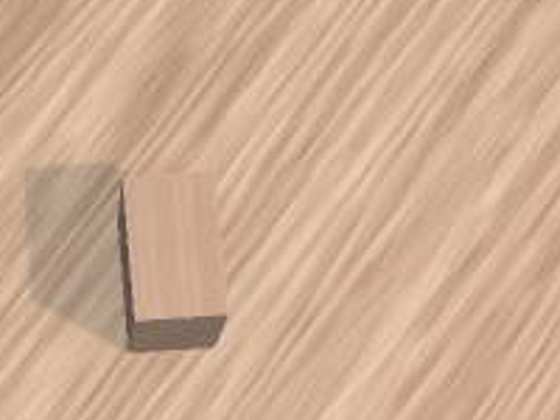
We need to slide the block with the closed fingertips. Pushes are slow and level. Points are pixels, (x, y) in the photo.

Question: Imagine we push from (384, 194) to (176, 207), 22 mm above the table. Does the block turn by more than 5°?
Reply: Yes
